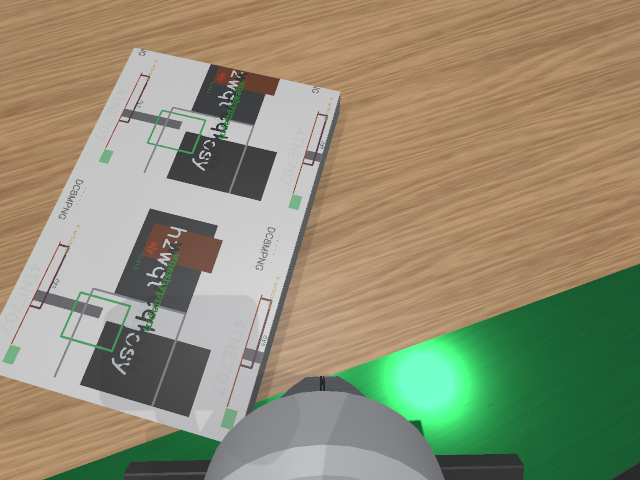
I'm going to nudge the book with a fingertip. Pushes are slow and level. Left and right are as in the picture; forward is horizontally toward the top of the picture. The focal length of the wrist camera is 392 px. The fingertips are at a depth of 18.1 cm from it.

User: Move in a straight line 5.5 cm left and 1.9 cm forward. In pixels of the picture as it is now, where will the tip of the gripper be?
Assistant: (207, 340)

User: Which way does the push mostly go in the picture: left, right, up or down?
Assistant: left

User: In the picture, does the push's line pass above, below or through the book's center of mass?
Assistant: Below it

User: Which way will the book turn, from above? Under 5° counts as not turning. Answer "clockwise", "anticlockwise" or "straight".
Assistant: clockwise
